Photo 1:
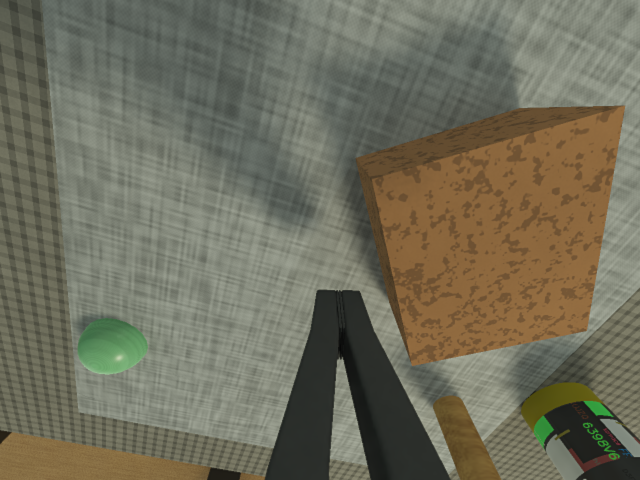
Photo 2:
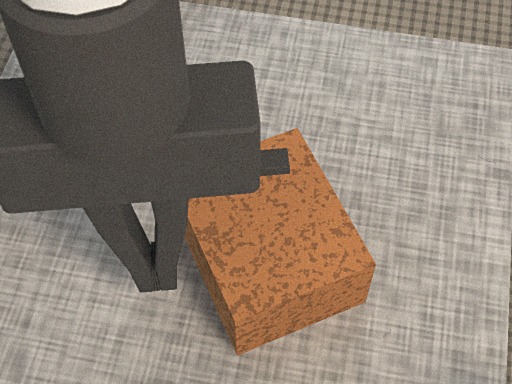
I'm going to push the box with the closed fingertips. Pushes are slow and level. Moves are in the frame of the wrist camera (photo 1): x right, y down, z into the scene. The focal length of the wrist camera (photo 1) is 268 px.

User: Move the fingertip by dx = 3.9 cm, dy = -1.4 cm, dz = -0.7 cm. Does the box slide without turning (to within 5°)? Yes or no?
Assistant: Yes

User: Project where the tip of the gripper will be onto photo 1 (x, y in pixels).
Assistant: (427, 276)

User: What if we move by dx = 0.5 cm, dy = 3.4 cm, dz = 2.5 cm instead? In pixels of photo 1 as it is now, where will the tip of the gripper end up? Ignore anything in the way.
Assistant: (343, 355)

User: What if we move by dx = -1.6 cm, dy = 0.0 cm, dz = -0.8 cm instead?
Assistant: (302, 309)
